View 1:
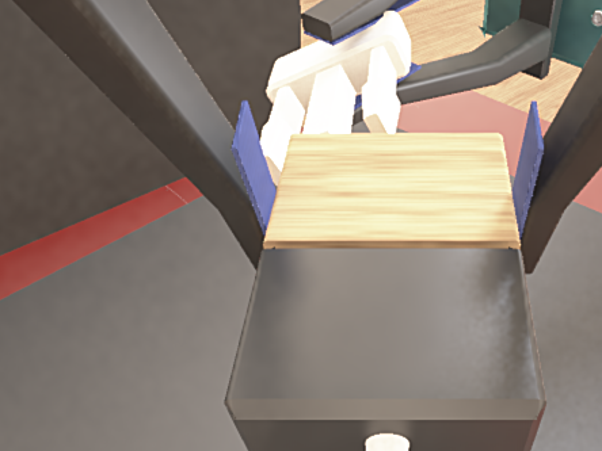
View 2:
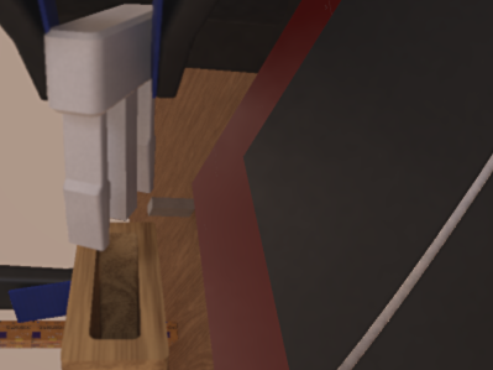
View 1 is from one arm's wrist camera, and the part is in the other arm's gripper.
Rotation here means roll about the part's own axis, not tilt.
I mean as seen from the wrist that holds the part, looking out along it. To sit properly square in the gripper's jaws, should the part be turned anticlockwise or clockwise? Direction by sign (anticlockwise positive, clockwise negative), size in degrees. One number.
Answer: 23
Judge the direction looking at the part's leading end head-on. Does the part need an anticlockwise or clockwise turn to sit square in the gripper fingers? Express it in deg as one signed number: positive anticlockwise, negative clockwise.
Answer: -23
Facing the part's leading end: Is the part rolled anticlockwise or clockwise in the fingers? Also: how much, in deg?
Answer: 23° anticlockwise
